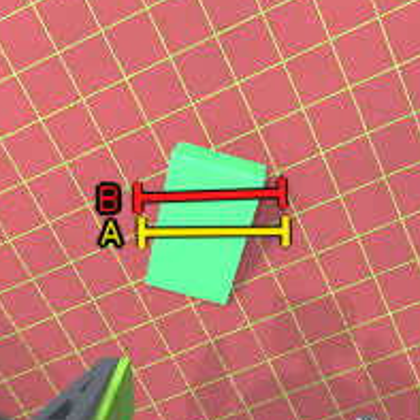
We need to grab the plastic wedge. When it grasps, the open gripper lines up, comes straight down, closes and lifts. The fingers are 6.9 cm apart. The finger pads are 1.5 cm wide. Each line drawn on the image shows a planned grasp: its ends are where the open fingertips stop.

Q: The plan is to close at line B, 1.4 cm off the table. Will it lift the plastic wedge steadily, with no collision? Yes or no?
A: Yes
